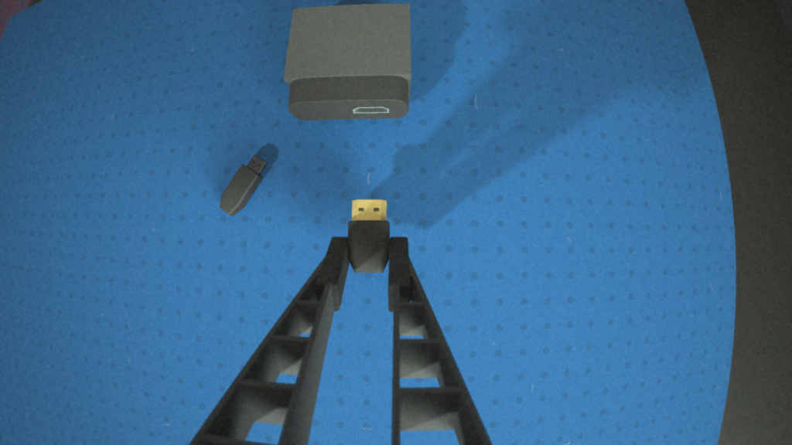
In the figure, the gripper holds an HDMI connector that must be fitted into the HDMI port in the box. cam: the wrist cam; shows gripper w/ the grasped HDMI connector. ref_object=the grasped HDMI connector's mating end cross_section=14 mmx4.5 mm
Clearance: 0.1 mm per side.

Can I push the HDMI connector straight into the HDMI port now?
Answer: Yes. It's lined up and straight, so guide it straight in.
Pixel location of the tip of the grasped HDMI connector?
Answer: (369, 200)
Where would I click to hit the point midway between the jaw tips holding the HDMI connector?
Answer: (369, 248)
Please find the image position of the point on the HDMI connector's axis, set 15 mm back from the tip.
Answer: (368, 236)
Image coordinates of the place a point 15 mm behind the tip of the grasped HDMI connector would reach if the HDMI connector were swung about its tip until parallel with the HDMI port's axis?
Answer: (369, 236)
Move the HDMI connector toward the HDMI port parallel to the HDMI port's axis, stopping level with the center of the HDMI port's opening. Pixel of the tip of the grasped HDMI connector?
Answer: (370, 110)
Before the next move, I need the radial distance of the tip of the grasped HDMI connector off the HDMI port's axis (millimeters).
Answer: 0
